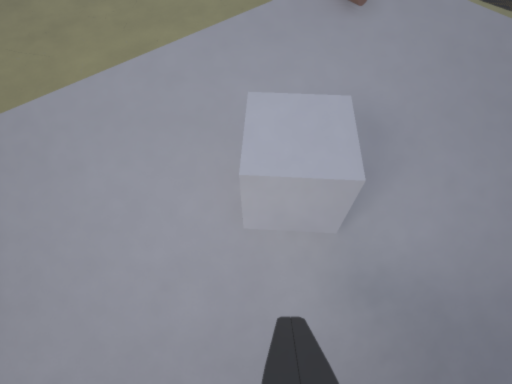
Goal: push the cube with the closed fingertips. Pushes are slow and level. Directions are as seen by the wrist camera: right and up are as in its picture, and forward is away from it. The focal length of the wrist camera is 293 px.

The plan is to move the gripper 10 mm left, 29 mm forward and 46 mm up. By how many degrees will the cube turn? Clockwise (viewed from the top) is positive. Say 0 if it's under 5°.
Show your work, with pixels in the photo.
The push goes from [289, 324] to [256, 177].
In the photo, it goes mostly up.
The center of mass is at [294, 165]. Projected to the push's height, it's at [297, 148].
The push's line passes left of the center of mass.
Pushing up, left of the center of mass, turns it clockwise.
Answer: 11

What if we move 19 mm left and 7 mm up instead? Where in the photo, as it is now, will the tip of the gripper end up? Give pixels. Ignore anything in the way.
[227, 300]
